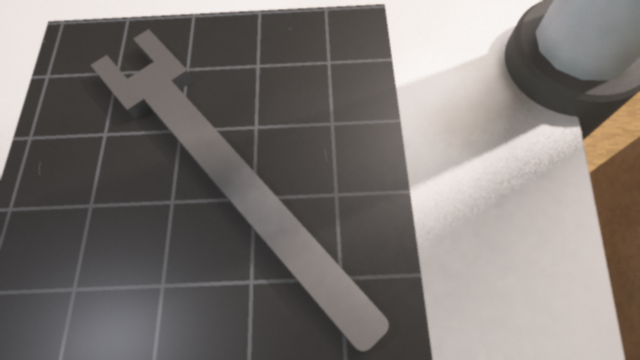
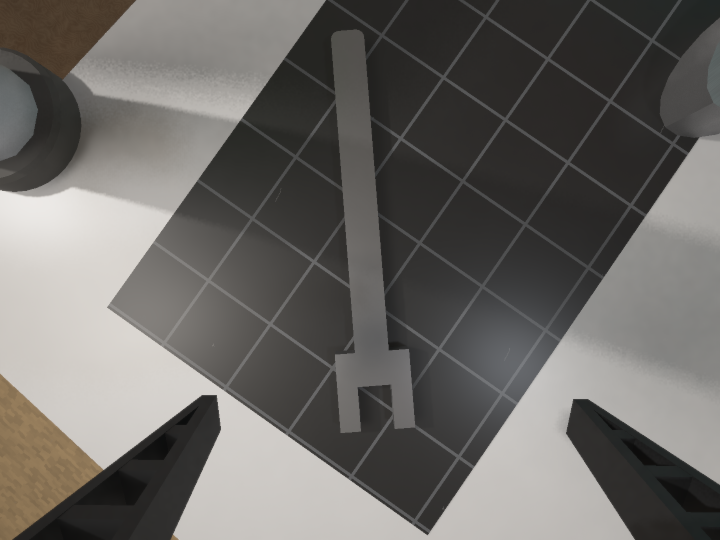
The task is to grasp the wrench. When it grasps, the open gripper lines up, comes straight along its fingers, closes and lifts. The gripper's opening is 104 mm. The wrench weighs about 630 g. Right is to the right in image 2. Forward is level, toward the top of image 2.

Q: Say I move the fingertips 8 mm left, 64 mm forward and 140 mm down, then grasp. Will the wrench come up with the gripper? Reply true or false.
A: true
